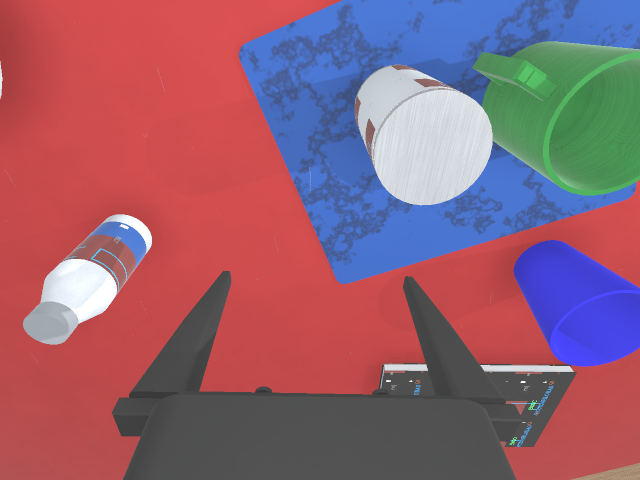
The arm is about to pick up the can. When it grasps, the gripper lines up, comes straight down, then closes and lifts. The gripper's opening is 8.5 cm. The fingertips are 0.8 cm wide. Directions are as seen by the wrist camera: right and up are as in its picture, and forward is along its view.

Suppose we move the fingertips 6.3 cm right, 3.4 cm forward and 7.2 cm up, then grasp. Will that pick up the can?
Yes
